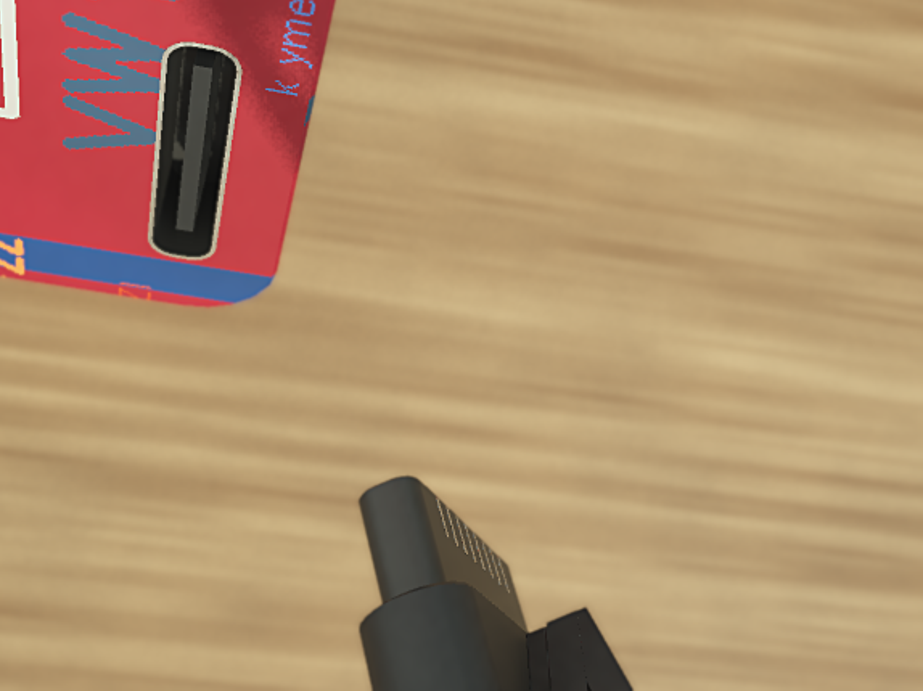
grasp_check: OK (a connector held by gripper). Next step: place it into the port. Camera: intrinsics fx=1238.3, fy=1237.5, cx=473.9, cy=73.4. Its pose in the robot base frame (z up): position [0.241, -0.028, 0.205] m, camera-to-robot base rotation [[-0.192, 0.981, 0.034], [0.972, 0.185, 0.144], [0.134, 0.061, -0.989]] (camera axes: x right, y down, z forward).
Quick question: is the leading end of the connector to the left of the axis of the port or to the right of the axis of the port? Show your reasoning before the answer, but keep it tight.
Leading end at [439, 534], port at [191, 161]
Gap along the axis ≈ 24.8 mm
Pushed straight in, it lands at [452, 300]
Its miss has a component of 277.6 px to the right
Scale that way ≈ 10.33 px/mm
Offset = 277.6 / 10.33 = 26.9 mm
So: Right
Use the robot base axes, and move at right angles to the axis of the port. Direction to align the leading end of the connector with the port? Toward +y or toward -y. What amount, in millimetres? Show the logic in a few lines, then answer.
Move to the right ≈ -26.9 mm, along [-0.05, 1.00, 0.05]
Move further from the camera ≈ -17.1 mm, along [0.72, 0.07, -0.69]
y: -26.9 × 1.0 + -17.1 × 0.07 = -28.1 mm
So: 28.1 mm -y
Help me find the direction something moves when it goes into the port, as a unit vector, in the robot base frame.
[-0.69, 0.00, -0.72]
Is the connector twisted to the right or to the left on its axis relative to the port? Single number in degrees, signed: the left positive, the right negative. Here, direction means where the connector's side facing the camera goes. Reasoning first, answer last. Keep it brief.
Across its leading end, its midline runs from [412, 546] to [467, 523]
Matched to the port, that would run from [411, 540] to [467, 529]
So it's rolled about 32° to the left
So: 32
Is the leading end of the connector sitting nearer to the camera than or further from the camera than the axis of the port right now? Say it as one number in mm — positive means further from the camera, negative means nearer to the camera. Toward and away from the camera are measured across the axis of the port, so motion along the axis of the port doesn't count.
17.1
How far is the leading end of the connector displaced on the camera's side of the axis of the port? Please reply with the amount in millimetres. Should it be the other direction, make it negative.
-17.1
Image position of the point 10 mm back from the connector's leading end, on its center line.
[470, 647]
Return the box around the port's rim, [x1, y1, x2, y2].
[152, 46, 236, 256]
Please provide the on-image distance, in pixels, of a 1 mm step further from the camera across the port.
6.9
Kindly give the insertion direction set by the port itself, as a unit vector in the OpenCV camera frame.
[0.04, -0.72, 0.69]
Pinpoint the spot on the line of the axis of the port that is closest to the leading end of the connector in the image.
[129, 407]
